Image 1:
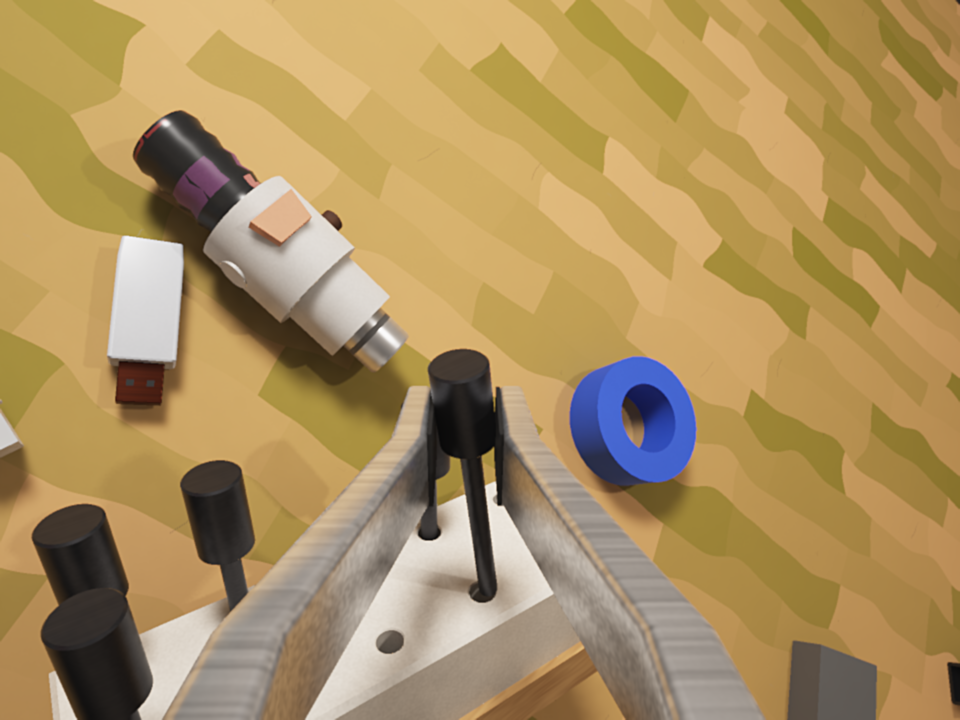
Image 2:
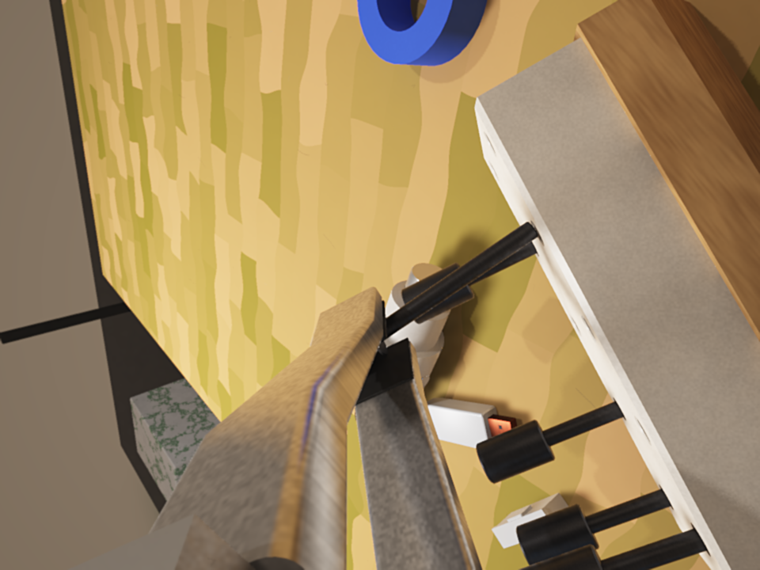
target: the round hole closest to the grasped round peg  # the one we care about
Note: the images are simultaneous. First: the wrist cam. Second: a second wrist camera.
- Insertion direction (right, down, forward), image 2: [0.87, -0.45, -0.21]
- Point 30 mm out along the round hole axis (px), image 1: x=483, y=504
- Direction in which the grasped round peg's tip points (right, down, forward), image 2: [0.81, -0.56, -0.17]
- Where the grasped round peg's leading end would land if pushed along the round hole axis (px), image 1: x=488, y=590
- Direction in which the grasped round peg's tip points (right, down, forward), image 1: [0.09, 0.84, 0.54]
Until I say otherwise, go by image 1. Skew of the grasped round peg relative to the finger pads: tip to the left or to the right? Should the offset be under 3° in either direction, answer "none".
Right
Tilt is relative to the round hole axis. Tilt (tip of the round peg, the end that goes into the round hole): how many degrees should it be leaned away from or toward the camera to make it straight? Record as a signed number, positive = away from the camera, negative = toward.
-6°
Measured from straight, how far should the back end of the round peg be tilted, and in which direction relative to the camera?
6°, away from the camera
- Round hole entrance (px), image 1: x=482, y=591
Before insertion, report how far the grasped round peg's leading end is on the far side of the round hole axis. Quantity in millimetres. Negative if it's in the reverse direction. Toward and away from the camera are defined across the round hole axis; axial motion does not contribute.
0.5
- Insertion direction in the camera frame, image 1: [-0.01, 0.89, 0.46]
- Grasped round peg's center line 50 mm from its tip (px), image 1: x=469, y=447
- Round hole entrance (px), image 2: x=537, y=233
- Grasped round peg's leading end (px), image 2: x=533, y=228
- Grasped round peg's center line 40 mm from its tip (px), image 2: x=409, y=312
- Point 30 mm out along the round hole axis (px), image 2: x=436, y=284
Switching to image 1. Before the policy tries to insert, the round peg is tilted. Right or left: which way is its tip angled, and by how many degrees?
Right, 6 degrees
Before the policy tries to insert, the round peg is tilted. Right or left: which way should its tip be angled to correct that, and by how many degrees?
Left, 6 degrees
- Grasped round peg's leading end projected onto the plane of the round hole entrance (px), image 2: x=534, y=227
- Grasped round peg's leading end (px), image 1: x=488, y=589
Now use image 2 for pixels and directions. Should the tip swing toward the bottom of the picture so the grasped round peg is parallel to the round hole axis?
Yes
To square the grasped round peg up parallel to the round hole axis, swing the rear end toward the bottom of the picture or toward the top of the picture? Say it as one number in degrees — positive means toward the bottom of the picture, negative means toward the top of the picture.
-8
